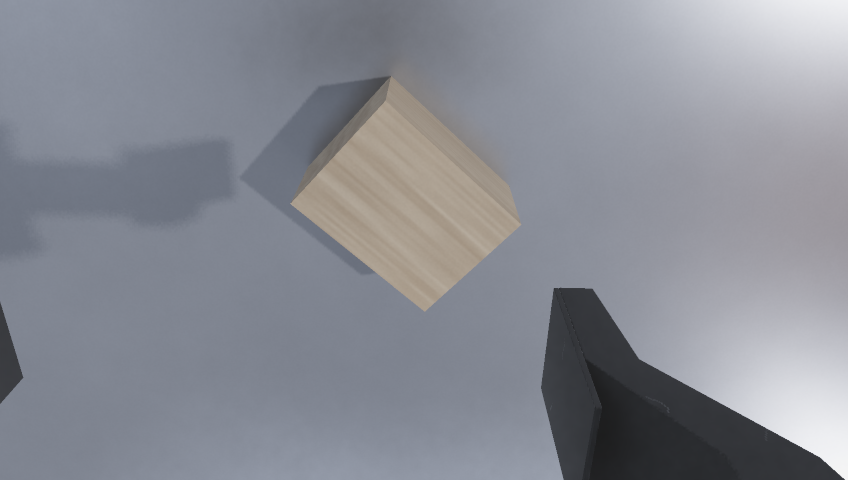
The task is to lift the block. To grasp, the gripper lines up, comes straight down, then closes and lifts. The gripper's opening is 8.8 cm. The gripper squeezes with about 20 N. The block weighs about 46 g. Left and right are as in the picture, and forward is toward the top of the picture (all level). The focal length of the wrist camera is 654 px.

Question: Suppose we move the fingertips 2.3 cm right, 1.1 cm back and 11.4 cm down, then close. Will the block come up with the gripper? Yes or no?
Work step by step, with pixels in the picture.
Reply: Open fingertips: (288, 161) and (556, 168)
Their height above the table: 0.9 cm
Way in: clear.
The fingers overlap it by 2.3 cm from their tips.
Width at the pads: 6.8 cm
Once gripped, the pads press on it about 10° from head-on.
Weight: about 46 g
Center of mass: (407, 194), 0.8 cm horizontally from the middle of where it's gripped
The pads can hold that.
Answer: Yes

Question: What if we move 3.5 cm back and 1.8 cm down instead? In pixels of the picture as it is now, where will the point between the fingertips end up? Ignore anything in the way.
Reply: (312, 423)

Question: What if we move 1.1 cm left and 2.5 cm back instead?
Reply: (231, 451)
